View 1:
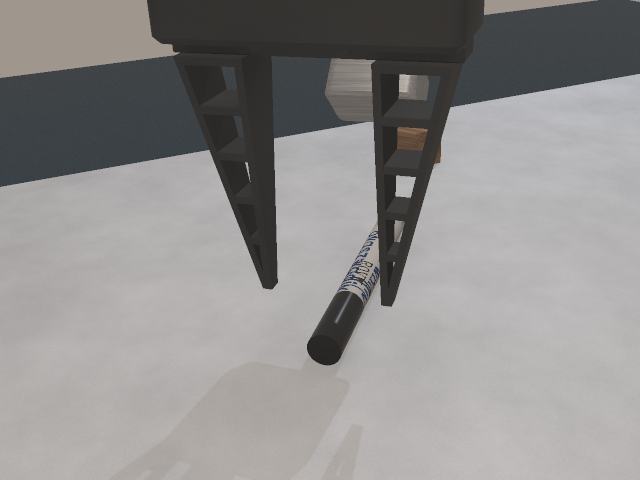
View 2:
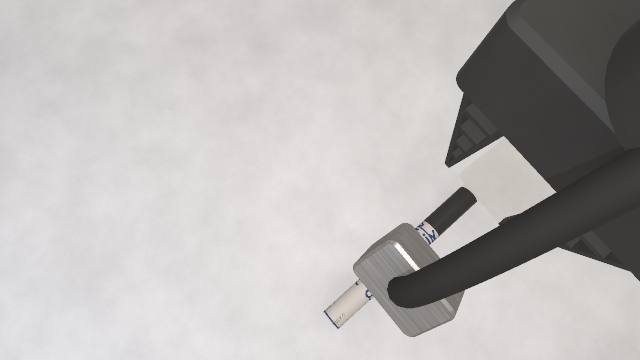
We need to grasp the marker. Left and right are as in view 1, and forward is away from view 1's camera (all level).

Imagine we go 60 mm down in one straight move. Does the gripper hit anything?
Yes.
